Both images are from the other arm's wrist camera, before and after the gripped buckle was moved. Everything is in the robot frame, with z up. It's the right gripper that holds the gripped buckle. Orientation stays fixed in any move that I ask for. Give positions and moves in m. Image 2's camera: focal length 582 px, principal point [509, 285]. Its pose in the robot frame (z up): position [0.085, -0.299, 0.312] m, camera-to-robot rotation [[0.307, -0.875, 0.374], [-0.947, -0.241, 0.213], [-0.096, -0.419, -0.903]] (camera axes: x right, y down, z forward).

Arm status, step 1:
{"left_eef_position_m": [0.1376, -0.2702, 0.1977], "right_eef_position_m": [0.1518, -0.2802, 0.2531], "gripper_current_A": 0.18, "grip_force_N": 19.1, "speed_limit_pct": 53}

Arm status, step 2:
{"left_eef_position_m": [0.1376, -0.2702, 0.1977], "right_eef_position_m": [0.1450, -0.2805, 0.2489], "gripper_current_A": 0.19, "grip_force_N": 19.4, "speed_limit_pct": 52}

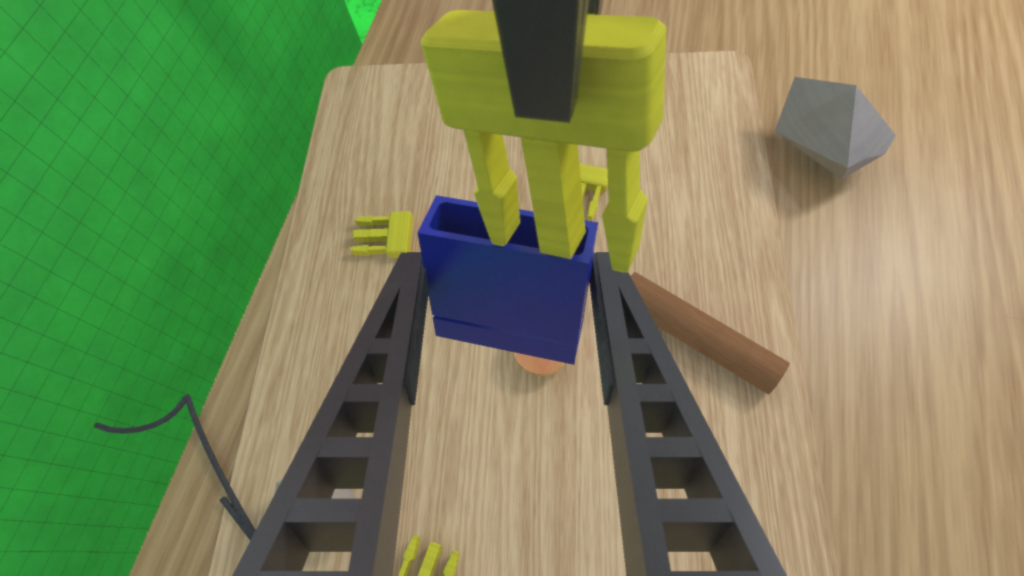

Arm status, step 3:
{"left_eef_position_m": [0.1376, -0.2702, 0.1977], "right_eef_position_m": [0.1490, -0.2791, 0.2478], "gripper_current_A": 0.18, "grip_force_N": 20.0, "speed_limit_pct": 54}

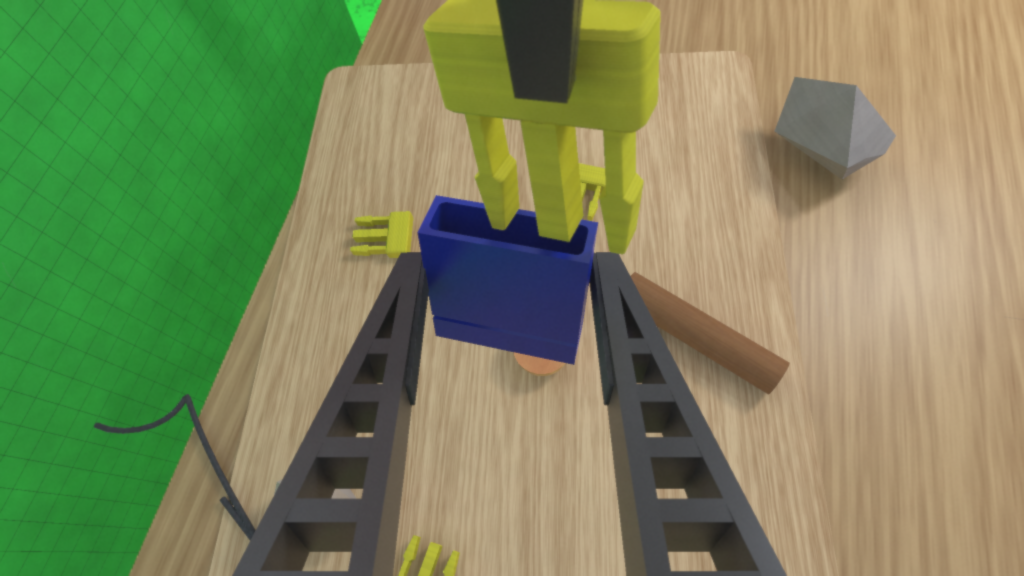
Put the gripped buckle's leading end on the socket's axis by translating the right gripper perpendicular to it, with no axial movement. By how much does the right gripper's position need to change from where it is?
[-0.0008, 0.0106, 0.0003]

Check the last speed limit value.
54%
